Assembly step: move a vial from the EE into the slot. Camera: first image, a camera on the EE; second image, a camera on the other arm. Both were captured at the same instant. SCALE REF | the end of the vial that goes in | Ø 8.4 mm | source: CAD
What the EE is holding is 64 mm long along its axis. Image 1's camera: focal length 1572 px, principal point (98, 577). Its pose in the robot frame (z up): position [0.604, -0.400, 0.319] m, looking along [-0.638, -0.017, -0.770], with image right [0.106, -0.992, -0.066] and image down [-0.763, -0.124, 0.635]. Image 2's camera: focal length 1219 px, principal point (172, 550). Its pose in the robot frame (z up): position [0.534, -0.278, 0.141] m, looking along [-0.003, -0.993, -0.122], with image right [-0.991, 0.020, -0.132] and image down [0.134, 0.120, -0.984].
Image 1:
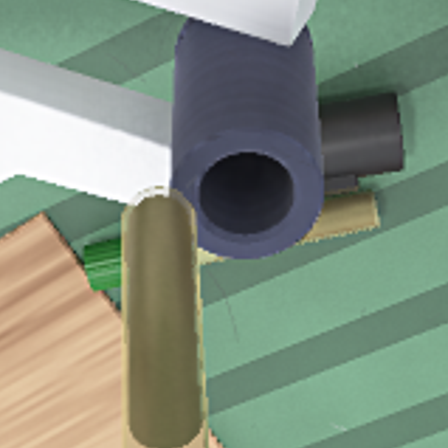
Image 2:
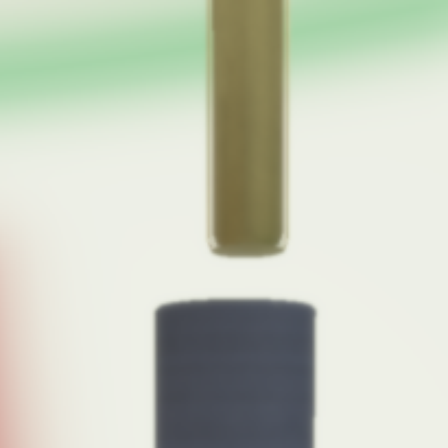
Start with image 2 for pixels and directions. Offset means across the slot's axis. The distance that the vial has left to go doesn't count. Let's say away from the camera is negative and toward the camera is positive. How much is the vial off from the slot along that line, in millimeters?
+9.9 mm

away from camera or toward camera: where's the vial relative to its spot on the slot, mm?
toward camera, 9.9 mm

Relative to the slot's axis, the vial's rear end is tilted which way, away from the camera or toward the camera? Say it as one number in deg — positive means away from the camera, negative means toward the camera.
2.5

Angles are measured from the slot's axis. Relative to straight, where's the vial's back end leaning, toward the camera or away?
It's leaning away from the camera.

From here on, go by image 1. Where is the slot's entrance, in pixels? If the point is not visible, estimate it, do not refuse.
(246, 197)

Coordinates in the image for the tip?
(158, 214)

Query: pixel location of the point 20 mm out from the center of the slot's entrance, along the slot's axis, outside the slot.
(248, 304)

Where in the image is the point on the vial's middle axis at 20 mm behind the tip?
(162, 325)

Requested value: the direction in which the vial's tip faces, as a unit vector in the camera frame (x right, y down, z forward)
[0.01, -0.74, 0.68]

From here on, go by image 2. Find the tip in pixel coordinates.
(247, 251)

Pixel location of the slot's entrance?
(235, 306)

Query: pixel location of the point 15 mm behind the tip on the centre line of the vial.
(247, 102)

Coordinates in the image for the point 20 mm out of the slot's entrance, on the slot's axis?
(236, 121)

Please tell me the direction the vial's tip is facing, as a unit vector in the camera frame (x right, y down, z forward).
[0.00, 1.00, 0.05]

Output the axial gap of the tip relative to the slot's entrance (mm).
4.6 mm

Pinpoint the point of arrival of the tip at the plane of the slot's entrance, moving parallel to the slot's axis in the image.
(247, 296)

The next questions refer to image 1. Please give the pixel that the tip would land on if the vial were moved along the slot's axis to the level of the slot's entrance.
(159, 192)

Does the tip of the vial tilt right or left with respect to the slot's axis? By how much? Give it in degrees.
Left, 2.5°

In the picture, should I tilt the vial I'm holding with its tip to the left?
No
